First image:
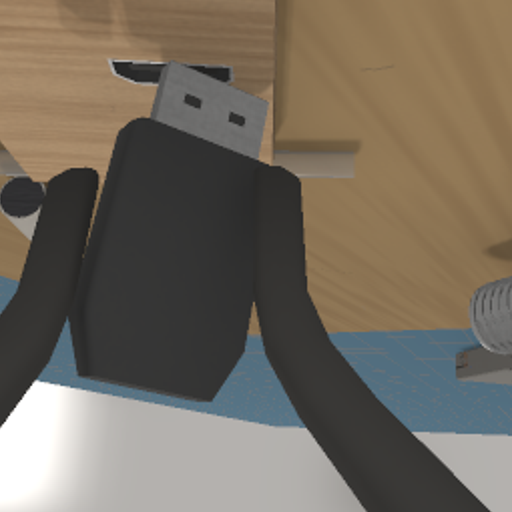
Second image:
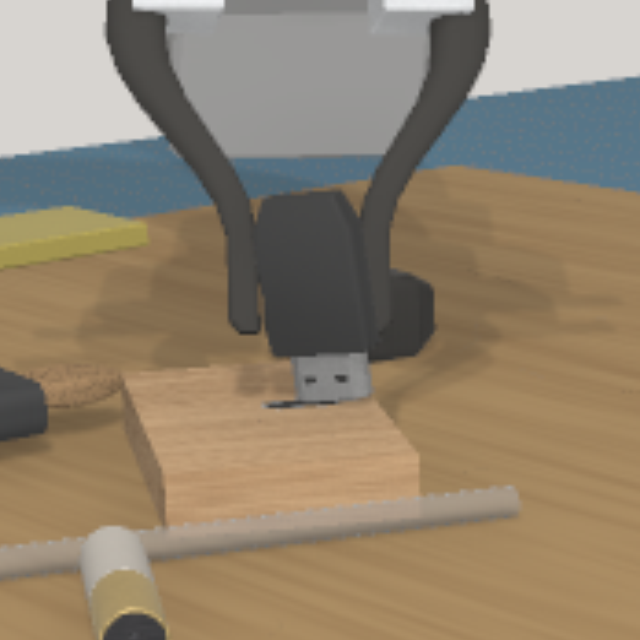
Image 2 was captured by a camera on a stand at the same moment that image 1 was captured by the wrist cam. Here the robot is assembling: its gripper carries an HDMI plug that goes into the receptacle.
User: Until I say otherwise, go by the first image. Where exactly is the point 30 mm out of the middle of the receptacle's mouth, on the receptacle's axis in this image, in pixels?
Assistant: x=143, y=309

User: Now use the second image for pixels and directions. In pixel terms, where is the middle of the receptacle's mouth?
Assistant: x=304, y=403

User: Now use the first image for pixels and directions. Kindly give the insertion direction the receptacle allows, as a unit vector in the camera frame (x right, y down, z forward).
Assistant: [0.05, -0.93, 0.37]

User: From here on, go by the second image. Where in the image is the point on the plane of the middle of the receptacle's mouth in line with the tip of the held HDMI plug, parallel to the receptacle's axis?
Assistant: x=333, y=402

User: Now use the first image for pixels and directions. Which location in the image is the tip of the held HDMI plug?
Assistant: x=214, y=86

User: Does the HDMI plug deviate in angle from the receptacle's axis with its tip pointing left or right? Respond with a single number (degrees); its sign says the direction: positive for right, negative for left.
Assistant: 6

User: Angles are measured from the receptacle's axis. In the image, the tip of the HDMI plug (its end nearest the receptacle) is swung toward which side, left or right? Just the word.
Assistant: right

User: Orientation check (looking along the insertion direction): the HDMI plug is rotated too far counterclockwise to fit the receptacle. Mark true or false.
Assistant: False

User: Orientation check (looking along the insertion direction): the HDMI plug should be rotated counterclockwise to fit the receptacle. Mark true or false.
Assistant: True

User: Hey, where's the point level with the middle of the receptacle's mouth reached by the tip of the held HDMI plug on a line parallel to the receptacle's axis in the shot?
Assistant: x=214, y=81

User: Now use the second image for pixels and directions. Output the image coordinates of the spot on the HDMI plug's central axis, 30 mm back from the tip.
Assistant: x=308, y=238

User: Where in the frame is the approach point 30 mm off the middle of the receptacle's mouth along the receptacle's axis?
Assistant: x=296, y=241

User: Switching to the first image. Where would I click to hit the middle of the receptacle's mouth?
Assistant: x=172, y=74

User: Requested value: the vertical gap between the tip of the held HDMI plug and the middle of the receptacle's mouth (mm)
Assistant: 1 mm

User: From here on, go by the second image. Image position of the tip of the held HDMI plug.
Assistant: x=333, y=398

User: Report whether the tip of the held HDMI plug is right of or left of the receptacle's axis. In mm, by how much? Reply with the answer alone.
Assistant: right, 5 mm

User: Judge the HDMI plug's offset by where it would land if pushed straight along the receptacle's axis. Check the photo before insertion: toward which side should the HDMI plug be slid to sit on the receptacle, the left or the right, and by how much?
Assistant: The left, 5 mm

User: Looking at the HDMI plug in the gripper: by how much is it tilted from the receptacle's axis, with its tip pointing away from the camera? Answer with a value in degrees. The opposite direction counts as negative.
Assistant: 1
